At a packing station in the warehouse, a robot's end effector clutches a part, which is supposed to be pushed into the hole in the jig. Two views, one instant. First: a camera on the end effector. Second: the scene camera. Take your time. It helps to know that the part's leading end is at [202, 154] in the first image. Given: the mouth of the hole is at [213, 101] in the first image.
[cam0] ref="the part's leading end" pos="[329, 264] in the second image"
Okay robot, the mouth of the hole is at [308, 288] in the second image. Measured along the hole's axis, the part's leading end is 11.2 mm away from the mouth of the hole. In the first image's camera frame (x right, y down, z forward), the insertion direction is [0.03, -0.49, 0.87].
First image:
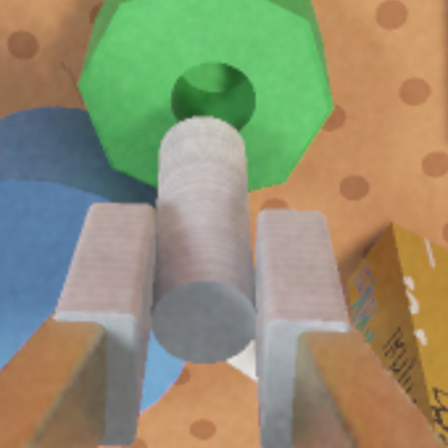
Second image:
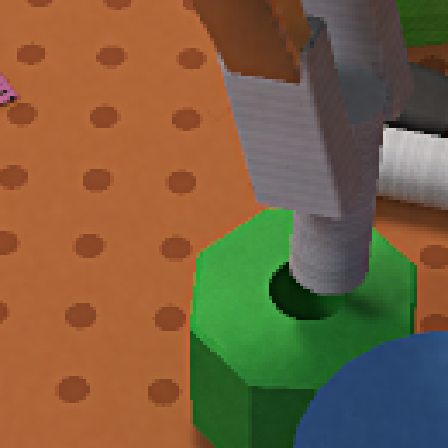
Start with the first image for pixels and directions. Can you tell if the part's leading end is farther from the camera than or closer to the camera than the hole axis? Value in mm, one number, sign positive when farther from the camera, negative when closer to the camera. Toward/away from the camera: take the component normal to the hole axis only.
4.5

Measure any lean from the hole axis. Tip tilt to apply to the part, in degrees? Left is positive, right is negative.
-1.8°

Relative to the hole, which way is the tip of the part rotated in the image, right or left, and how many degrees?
Left, 1.8 degrees

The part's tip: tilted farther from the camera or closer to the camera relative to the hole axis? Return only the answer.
closer

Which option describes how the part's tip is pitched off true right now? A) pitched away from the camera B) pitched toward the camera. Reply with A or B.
B

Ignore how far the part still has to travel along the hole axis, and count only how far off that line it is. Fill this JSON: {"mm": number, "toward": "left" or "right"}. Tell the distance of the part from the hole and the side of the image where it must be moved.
{"mm": 1.4, "toward": "right"}
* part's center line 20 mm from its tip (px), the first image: [203, 220]
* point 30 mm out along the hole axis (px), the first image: [210, 188]
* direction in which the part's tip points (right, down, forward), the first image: [0.00, -0.52, 0.86]
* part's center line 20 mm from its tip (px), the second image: [336, 191]
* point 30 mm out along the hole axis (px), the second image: [311, 183]
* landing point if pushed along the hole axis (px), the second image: [328, 302]
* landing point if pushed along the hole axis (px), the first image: [204, 123]

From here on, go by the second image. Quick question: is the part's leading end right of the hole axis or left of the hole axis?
right

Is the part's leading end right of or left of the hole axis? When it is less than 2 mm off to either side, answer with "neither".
right
